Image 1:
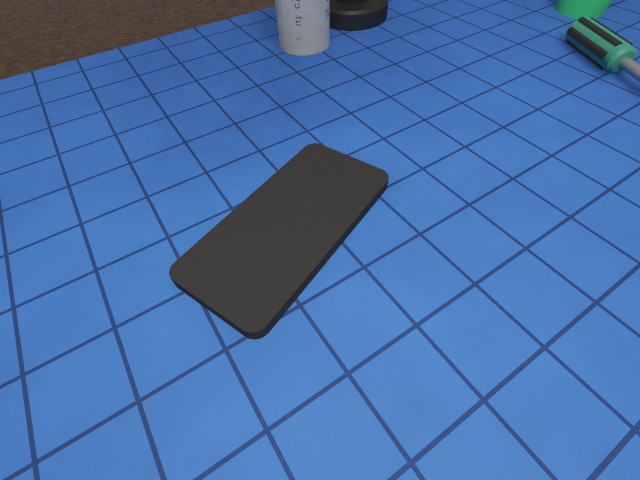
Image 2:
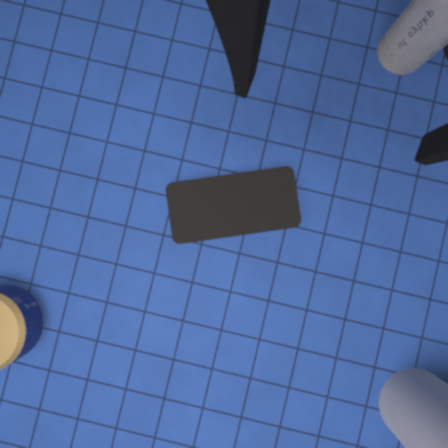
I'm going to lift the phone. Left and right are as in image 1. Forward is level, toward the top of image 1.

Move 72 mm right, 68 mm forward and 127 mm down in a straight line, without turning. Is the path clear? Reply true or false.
true
